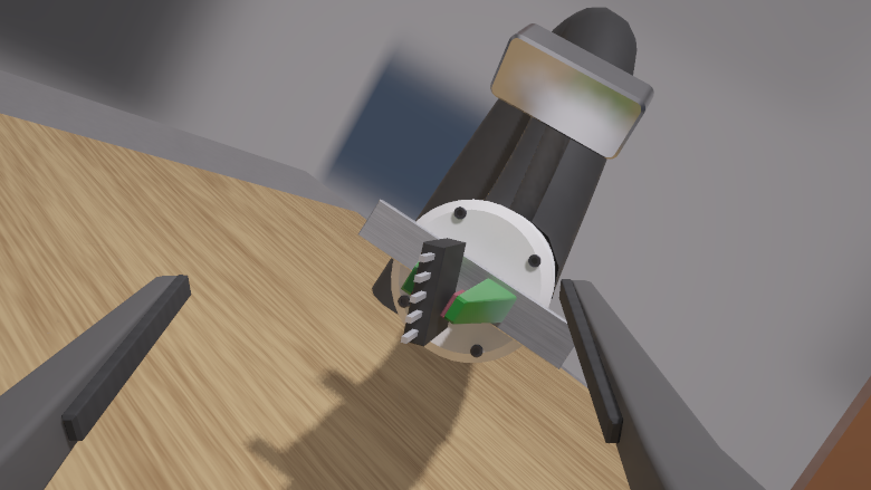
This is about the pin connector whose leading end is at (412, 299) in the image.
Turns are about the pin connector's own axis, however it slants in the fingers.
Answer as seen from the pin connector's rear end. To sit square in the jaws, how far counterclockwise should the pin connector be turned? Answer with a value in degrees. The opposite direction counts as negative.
+19
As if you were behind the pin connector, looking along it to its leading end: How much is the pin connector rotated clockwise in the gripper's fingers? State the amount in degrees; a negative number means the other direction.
+19
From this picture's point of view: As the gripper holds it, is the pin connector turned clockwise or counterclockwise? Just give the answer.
Counterclockwise
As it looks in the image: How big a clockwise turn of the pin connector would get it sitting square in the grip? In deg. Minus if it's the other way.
+19
